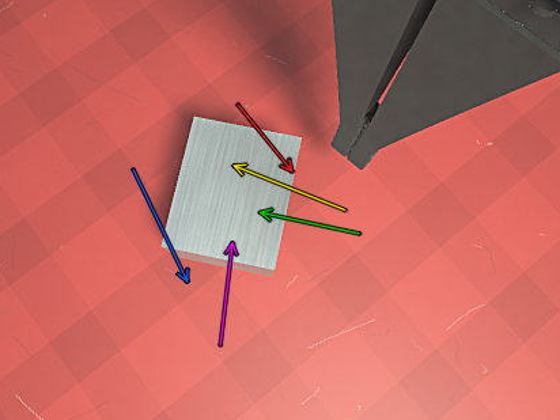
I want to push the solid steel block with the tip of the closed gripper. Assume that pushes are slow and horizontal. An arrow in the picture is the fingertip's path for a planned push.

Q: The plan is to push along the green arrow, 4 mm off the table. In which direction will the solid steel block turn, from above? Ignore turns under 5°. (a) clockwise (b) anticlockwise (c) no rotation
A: c
